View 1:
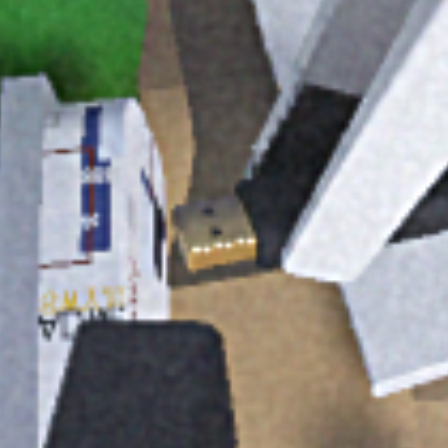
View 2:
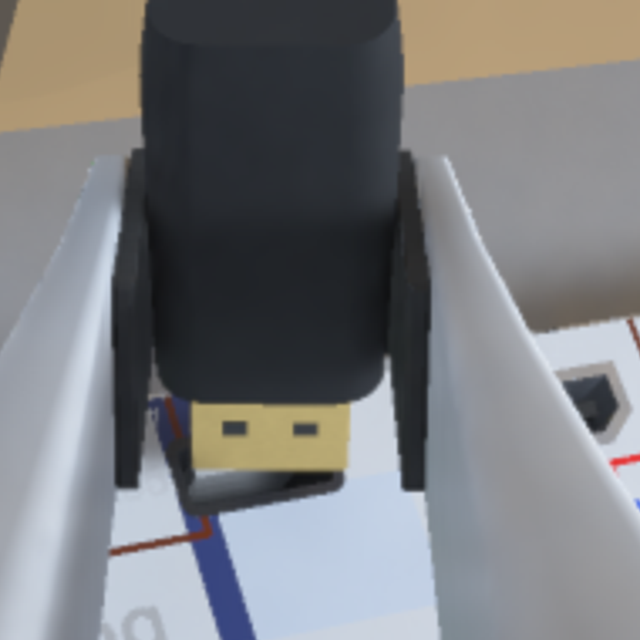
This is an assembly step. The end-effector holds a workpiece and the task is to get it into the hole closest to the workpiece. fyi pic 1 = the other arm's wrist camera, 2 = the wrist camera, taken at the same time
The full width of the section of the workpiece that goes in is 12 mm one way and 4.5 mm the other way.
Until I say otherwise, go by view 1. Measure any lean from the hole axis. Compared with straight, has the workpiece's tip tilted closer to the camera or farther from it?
Closer to the camera.
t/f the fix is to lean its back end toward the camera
true
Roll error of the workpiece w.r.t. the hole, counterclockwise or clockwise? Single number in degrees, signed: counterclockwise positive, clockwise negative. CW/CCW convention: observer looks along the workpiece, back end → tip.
-20
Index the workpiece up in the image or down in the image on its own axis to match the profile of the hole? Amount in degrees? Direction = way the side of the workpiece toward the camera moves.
20° down
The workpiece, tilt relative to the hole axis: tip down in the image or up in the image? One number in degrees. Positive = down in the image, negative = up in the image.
5
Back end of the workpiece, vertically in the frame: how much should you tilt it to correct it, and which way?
5°, down
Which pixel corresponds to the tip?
(179, 238)
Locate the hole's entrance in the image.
(158, 240)
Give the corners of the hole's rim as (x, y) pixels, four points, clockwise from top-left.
(155, 201), (161, 214), (161, 279), (155, 267)
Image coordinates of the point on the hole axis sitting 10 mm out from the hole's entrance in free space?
(216, 234)
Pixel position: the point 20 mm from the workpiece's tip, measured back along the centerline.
(292, 216)
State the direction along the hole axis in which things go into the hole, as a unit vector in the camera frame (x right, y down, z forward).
[-0.99, 0.10, -0.07]
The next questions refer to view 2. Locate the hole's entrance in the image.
(256, 465)
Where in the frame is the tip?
(270, 447)
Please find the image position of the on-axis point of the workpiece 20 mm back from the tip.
(270, 287)
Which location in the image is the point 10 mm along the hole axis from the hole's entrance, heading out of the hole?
(295, 413)
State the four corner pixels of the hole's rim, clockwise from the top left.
(175, 450), (316, 425), (335, 480), (193, 507)
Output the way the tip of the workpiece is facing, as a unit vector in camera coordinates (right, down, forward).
[0.01, 0.65, 0.76]
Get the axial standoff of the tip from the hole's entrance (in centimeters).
0.37
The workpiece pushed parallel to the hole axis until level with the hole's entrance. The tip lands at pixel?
(256, 466)
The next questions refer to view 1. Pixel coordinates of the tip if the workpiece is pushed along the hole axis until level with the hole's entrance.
(158, 240)
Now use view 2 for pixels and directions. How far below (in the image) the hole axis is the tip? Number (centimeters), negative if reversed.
0.00
